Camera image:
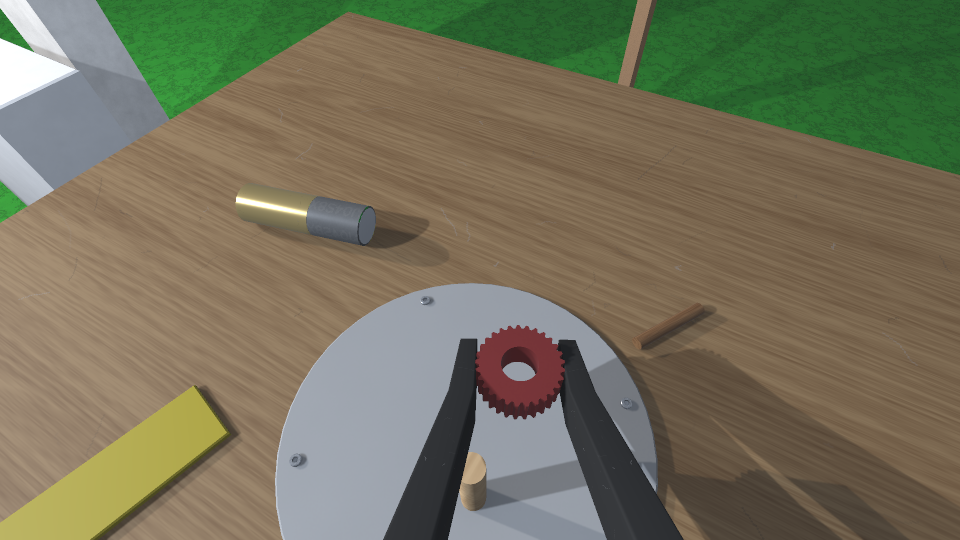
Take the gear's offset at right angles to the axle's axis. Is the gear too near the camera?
No

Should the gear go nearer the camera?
Yes

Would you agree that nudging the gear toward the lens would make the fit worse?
No

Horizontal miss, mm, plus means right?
14 mm
